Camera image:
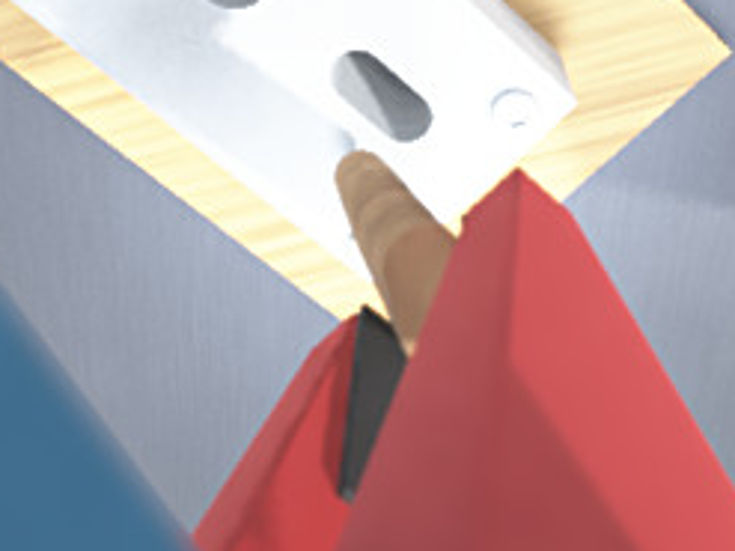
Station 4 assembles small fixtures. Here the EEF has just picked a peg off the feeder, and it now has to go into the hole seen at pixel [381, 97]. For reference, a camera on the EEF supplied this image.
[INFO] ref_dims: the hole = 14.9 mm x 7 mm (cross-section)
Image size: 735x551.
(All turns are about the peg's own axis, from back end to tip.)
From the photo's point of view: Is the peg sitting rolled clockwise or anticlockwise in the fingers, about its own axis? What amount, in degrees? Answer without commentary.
Clockwise, 29°
